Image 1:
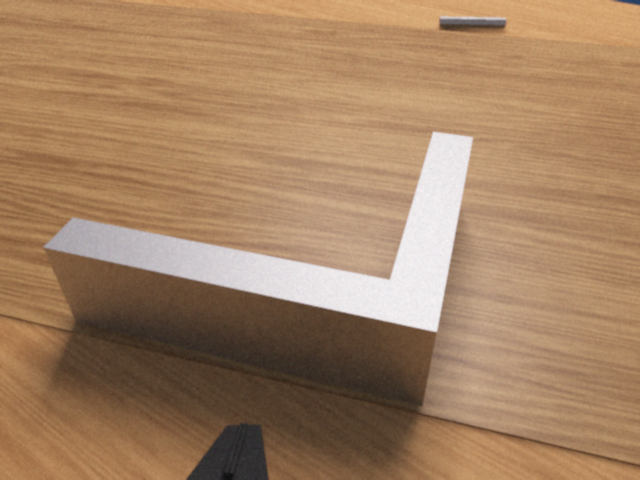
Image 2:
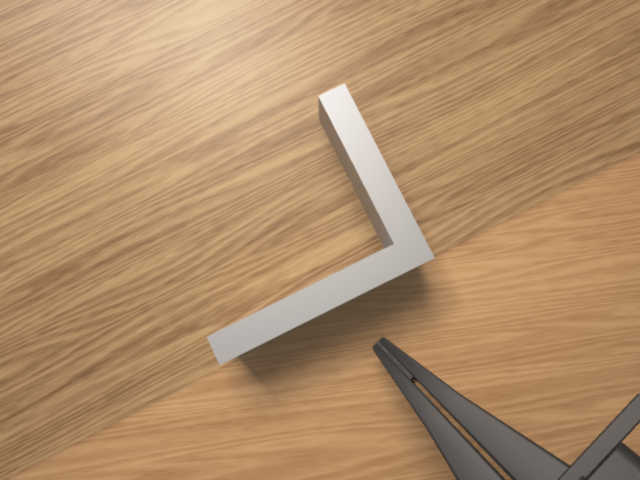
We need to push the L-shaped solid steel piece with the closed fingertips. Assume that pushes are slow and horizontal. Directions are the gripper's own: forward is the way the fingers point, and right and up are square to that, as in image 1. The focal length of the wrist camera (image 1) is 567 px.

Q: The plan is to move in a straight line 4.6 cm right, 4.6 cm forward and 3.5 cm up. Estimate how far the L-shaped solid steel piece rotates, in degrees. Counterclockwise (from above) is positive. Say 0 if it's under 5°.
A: 24

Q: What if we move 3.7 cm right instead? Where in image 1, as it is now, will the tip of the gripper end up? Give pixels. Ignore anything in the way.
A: (395, 433)

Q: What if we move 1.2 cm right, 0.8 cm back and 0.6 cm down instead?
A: (291, 473)
